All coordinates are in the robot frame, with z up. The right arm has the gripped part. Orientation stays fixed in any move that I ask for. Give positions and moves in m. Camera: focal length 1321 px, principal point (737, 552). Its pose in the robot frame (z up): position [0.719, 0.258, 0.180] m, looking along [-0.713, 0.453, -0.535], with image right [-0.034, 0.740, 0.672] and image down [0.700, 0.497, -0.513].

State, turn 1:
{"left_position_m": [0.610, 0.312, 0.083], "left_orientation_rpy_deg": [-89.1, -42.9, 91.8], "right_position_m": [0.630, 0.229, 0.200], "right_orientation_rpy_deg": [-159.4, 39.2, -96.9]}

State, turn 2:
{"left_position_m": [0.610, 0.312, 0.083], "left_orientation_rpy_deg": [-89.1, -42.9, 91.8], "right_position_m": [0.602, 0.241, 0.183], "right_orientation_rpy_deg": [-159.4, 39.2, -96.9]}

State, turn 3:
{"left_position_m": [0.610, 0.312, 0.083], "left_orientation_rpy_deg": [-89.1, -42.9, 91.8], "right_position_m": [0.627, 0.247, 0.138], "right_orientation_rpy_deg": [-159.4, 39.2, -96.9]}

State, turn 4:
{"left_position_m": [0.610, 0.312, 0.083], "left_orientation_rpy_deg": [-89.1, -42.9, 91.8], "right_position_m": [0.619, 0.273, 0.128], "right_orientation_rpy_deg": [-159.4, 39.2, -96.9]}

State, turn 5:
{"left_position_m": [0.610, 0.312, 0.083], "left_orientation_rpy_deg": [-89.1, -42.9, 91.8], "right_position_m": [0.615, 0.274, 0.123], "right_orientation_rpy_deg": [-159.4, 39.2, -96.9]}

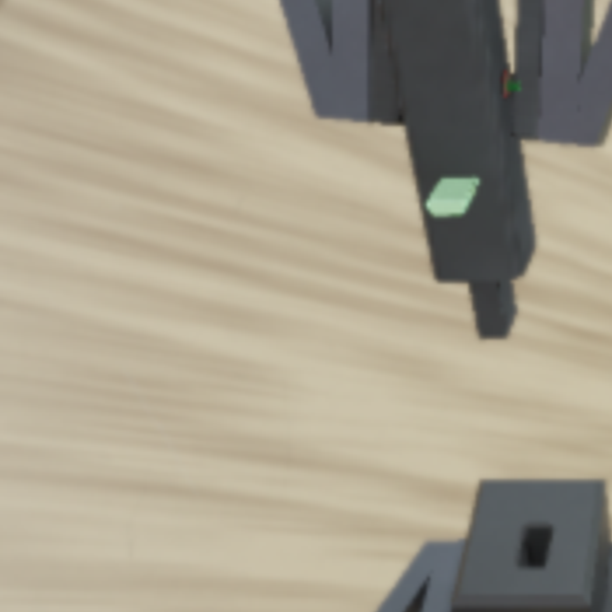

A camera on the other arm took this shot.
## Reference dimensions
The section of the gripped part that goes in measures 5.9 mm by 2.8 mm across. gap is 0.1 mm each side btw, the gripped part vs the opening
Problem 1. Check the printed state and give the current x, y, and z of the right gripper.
[0.615, 0.274, 0.123]

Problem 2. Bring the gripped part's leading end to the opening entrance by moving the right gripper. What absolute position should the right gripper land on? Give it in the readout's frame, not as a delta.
[0.615, 0.293, 0.103]
